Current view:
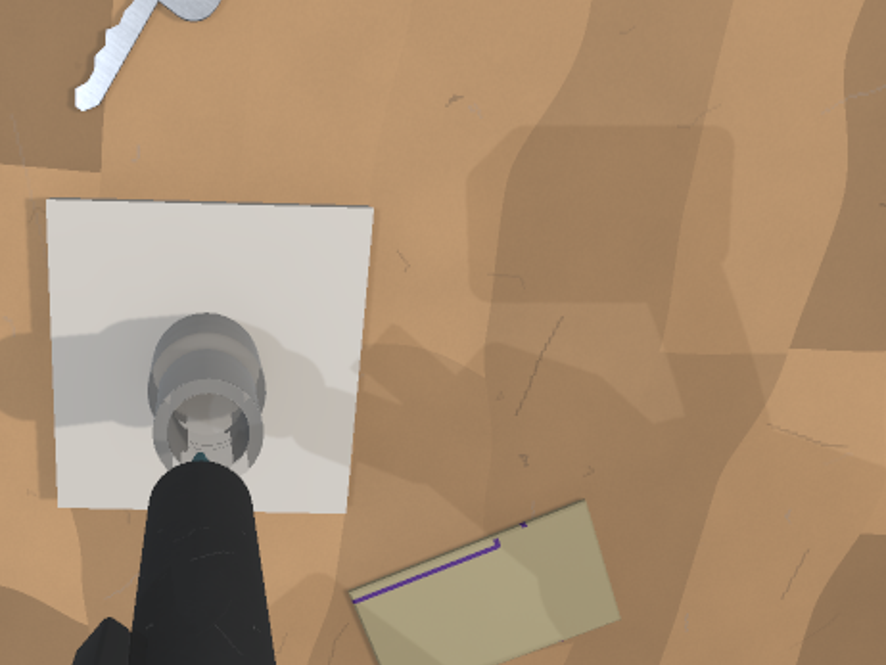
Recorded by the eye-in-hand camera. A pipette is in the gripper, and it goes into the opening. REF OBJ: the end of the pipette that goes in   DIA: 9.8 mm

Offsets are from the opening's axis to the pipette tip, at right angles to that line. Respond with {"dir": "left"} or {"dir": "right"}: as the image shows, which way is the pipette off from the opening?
{"dir": "left"}
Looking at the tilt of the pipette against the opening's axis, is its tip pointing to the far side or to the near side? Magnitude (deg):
0 degrees
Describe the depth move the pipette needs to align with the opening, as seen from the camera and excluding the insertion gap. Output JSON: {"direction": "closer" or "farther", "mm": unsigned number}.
{"direction": "closer", "mm": 1.8}
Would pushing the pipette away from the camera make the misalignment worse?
Yes
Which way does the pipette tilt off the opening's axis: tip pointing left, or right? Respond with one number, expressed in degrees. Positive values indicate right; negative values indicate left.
0
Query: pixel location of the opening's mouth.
(208, 434)
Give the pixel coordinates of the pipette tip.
(200, 457)
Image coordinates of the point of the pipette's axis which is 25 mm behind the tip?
(200, 508)
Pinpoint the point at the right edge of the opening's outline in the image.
(249, 433)
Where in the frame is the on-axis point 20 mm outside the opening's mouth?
(209, 469)
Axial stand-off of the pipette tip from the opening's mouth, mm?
8.0 mm
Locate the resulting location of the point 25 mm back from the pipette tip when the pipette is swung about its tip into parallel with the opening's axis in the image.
(200, 508)
